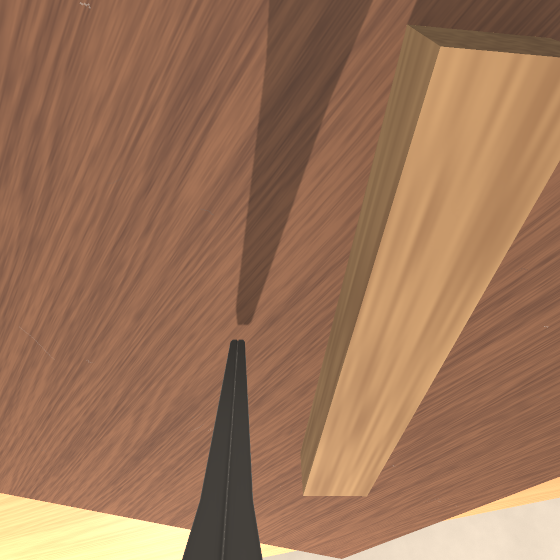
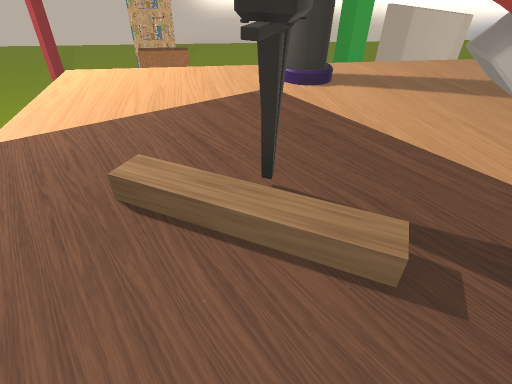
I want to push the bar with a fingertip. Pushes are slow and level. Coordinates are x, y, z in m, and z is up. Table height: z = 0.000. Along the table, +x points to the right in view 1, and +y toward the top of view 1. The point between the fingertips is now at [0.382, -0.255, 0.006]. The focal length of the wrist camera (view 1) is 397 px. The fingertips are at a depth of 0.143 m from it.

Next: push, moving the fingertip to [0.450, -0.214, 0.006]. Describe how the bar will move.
It slides, and turns clockwise by about 20° (seen from above).
